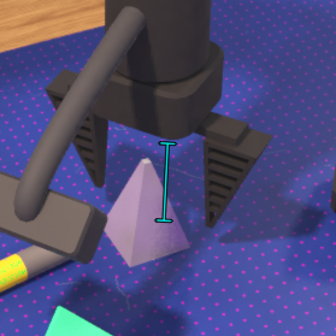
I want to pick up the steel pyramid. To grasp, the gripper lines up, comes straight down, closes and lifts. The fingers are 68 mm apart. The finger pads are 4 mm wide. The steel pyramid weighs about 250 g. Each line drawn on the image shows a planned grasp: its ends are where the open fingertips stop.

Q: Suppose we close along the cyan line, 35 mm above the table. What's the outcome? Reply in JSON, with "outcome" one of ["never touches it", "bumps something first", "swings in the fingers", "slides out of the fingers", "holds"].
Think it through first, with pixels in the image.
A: Open fingertips: (163, 220) and (167, 143)
Way in: clear.
The fingers overlap it by 8 mm from their tips.
They meet a corner or a slope.
That's too steep for friction to hold.
Answer: {"outcome": "slides out of the fingers"}
